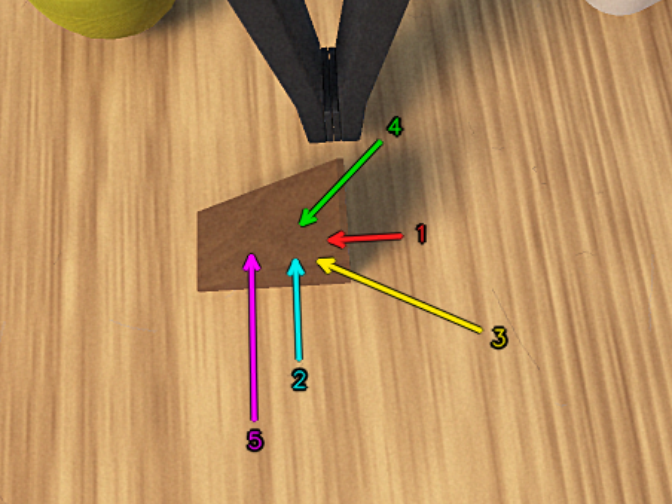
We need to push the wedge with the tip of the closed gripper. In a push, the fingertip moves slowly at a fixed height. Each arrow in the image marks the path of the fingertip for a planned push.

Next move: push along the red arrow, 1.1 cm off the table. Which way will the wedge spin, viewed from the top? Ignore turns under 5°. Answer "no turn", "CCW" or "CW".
no turn
